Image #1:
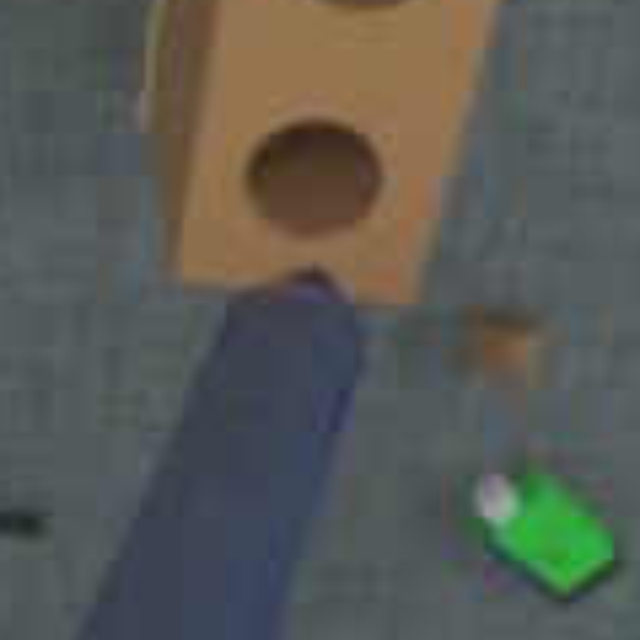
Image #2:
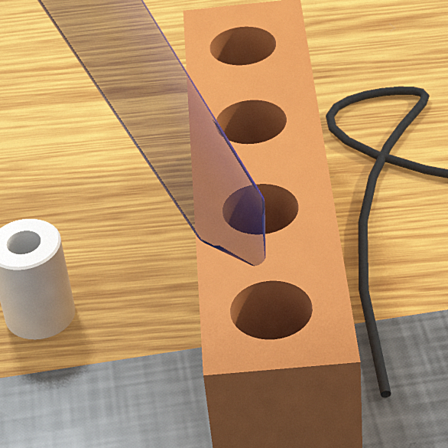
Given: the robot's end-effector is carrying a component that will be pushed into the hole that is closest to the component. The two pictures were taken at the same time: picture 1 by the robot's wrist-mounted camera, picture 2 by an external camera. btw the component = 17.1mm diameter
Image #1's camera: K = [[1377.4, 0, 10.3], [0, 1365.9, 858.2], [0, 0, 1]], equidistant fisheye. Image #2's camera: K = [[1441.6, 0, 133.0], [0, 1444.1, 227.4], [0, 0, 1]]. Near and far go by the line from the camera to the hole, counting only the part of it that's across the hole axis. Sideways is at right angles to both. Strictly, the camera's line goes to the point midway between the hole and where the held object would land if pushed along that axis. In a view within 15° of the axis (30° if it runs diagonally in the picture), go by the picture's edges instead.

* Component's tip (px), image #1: (317, 279)
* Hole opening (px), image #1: (313, 181)
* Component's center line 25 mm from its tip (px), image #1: (277, 385)
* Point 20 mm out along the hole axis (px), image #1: (340, 252)
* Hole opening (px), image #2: (271, 309)
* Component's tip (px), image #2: (257, 258)
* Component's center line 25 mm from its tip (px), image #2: (210, 186)
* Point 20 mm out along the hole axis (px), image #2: (266, 248)
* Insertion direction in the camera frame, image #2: [0.12, 0.74, 0.66]
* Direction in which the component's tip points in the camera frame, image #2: [0.45, 0.63, 0.63]
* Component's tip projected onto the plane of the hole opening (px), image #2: (262, 322)
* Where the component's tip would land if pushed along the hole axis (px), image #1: (292, 203)
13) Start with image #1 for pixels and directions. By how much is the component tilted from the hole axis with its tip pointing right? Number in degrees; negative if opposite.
18.9
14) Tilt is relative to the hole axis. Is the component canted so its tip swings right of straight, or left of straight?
Right
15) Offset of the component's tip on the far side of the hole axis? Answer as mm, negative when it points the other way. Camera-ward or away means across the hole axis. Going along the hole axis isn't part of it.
2.5
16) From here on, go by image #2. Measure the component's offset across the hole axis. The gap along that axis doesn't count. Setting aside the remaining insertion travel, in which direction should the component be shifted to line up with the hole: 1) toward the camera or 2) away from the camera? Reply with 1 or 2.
2
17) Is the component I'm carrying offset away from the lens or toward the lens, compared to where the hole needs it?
It's offset toward the lens.
